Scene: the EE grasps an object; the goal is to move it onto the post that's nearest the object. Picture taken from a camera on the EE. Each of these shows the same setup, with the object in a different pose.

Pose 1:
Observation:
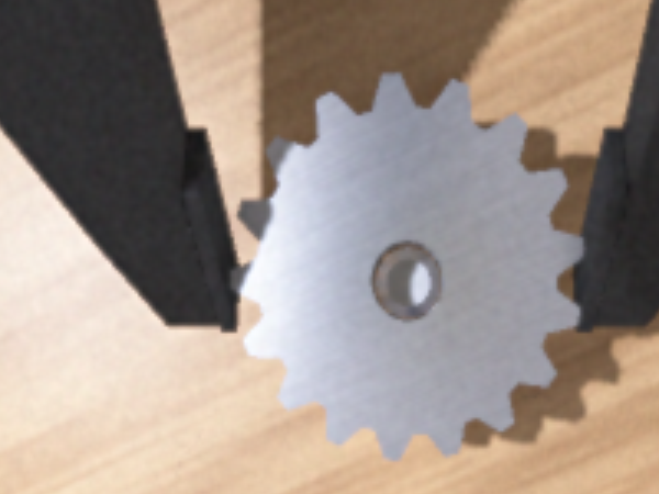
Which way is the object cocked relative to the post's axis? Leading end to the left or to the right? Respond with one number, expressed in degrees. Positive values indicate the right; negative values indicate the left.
0
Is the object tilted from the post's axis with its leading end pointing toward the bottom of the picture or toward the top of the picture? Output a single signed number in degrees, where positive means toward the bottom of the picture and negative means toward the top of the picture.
0

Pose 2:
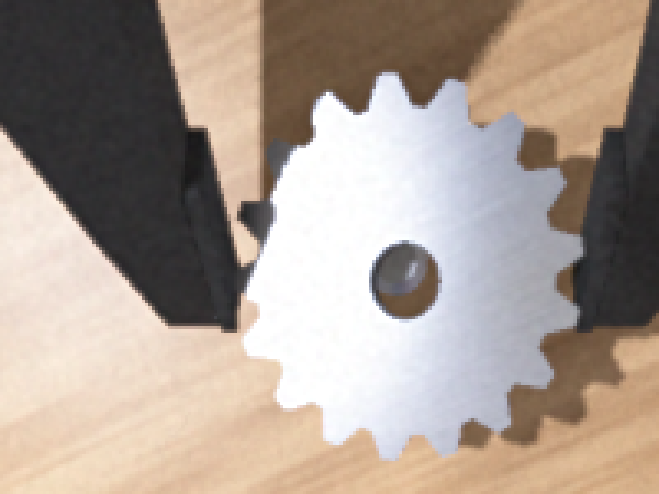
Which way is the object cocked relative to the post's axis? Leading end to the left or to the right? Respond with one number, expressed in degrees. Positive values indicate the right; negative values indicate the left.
+5
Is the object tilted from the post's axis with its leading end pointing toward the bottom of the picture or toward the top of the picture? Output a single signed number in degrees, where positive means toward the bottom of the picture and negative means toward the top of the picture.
0
